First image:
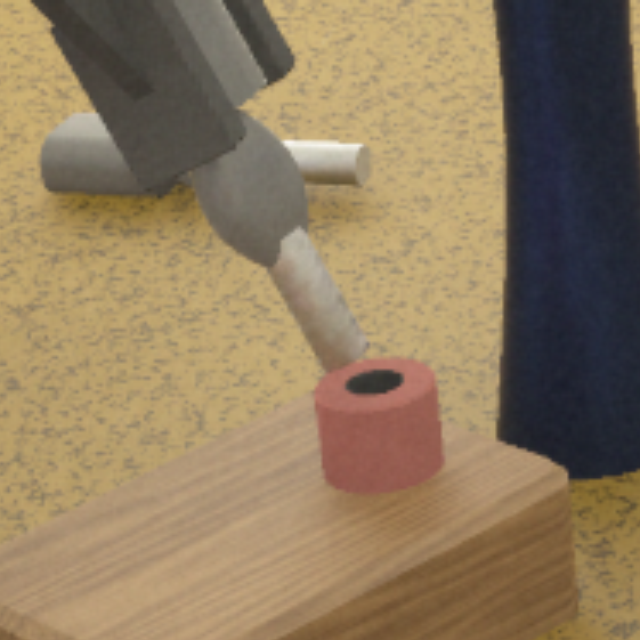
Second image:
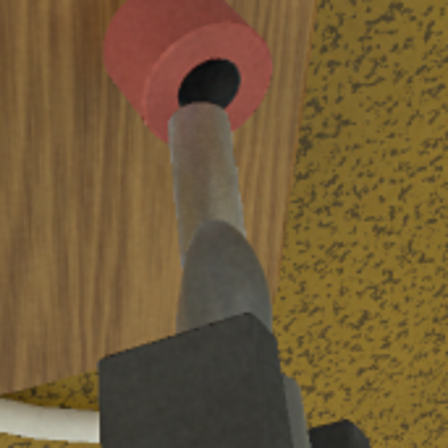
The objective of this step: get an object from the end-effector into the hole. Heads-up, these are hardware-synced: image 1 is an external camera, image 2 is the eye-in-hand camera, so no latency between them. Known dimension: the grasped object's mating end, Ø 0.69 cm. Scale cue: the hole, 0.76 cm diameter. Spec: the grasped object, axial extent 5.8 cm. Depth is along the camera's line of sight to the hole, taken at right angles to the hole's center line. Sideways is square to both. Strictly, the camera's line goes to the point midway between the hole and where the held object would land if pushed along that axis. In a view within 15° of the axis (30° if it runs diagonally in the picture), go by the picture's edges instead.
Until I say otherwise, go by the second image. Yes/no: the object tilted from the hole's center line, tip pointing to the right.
Yes

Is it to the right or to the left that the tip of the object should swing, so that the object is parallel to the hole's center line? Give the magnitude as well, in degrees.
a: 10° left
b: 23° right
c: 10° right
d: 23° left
d
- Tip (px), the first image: (347, 357)
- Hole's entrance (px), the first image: (374, 382)
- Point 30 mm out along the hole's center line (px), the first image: (350, 166)
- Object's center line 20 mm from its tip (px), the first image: (273, 229)
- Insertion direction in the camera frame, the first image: [0.17, 0.80, 0.58]
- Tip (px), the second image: (198, 122)
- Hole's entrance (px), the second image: (209, 88)
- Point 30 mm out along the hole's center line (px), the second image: (351, 248)
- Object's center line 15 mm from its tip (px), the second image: (211, 229)
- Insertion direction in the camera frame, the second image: [-0.32, -0.59, 0.74]
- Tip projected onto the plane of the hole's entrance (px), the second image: (185, 106)
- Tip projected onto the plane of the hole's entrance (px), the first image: (350, 382)

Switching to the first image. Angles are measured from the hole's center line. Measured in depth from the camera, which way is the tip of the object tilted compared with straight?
Toward the camera
